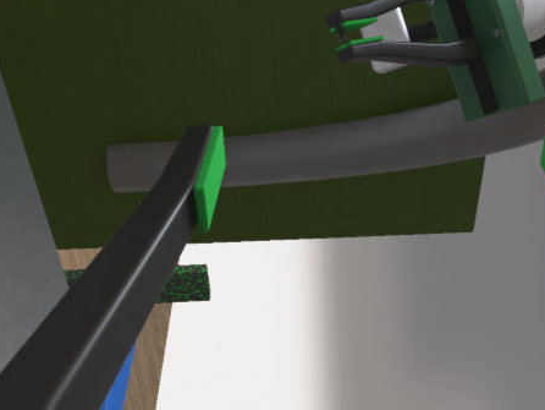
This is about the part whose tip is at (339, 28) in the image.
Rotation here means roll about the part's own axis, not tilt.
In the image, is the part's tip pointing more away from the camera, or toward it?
Toward
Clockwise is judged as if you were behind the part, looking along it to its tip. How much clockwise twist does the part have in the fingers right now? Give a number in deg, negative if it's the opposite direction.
+11.0
